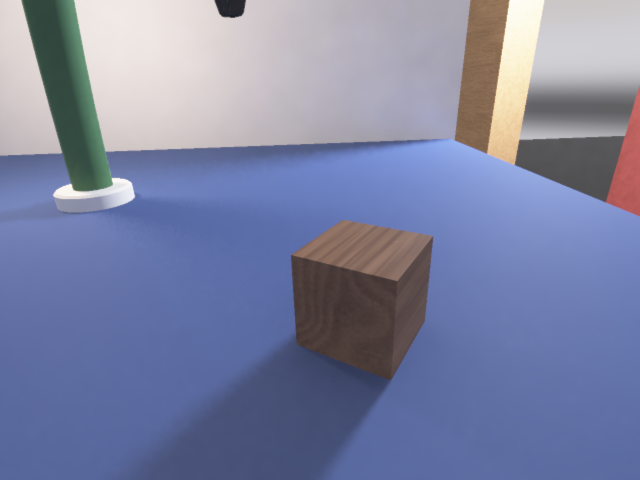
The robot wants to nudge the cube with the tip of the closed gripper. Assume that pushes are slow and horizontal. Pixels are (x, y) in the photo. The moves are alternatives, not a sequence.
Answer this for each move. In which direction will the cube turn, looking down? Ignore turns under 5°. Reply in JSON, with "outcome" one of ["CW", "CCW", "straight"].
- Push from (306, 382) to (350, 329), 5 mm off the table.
{"outcome": "CW"}
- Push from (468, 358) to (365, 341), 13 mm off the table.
{"outcome": "CW"}
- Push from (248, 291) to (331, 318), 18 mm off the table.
{"outcome": "CCW"}
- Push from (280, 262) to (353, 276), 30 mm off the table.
{"outcome": "CW"}
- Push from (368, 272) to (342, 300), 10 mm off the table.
{"outcome": "CCW"}
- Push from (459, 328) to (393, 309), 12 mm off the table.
{"outcome": "CCW"}
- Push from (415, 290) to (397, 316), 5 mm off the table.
{"outcome": "CW"}
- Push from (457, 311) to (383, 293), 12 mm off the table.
{"outcome": "CCW"}
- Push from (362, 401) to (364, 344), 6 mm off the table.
{"outcome": "straight"}
